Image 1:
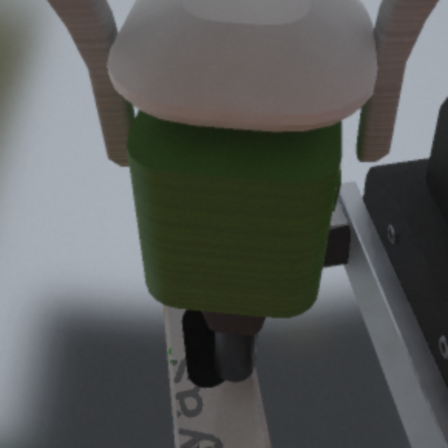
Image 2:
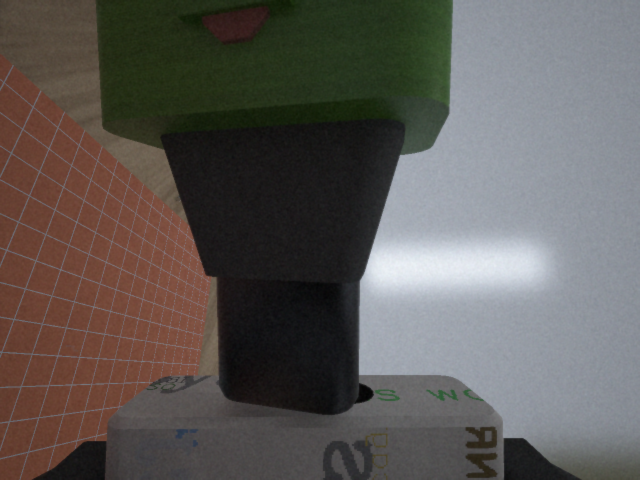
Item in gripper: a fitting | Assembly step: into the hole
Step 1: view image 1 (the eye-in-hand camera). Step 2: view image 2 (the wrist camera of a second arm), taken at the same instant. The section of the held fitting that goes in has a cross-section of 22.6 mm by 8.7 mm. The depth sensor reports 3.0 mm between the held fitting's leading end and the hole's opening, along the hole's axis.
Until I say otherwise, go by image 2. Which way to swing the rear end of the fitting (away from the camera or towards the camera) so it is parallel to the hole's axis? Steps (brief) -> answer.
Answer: If it were straight, the fitting would be seen about 68° from end-on
It's seen about 60° from end-on
Its rear end leans 68 - 60 = 8° towards the camera, so its tip points away from the camera
So: Away
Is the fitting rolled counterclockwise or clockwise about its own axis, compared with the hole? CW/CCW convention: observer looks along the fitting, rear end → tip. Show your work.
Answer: Across its tip, its midline runs from (227, 384) to (353, 401)
Matched to the hole, that would run from (220, 393) to (353, 391)
So it's rolled about 15° clockwise
So: Clockwise
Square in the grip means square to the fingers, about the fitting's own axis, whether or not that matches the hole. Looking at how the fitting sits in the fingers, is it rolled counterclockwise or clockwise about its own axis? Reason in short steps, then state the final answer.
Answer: Across its tip, its midline runs from (227, 384) to (353, 401)
Square in the fingers, that would run from (223, 388) to (354, 397)
So it's rolled about 6° clockwise
So: Clockwise
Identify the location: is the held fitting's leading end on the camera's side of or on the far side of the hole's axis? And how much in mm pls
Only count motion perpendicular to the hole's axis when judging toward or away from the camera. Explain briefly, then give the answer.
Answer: Image 2: tip at (287, 392), hole at (308, 391)
Image 1: tip at (238, 340), hole at (205, 342)
Let g be the gap along the axis, d the offset away from image 2's camera, and s the offset to the right in image 2
s ≈ -3.5 mm
In image 2 it looks -0.2 mm out along the axis: 0.92 g + 0.38 d + 0.01 s = -0.2
In image 1 it looks 7.2 mm across the axis (right is positive): -1.0 d + 0.07 s = 7.2
Solving: g = 2.9 mm, d = -7.4 mm
So: Camera's side, 7.4 mm
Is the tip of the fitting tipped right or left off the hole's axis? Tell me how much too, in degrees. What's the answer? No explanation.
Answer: Right, 1°
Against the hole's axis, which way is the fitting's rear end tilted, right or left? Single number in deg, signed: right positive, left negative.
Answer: -1
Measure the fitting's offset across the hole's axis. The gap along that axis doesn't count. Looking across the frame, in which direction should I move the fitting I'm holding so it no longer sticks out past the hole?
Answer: To the right.
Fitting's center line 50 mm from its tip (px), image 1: (243, 171)
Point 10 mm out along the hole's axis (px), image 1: (198, 317)
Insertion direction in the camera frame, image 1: [0.11, 0.70, 0.70]
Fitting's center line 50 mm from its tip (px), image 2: (284, 64)
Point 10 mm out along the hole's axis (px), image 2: (308, 336)
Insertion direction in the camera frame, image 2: [-0.01, 1.00, -0.05]
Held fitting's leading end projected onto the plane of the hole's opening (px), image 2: (287, 411)
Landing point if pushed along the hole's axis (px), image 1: (239, 347)
